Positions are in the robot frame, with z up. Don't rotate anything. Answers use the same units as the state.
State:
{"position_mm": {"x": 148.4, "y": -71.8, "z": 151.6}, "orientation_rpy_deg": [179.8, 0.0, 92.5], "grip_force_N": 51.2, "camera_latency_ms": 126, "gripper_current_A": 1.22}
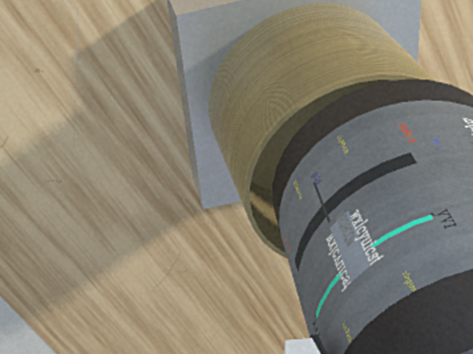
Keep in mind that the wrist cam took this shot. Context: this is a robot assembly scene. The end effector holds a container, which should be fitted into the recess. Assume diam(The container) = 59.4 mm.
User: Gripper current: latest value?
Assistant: 1.22 A

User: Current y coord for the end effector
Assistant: -71.8
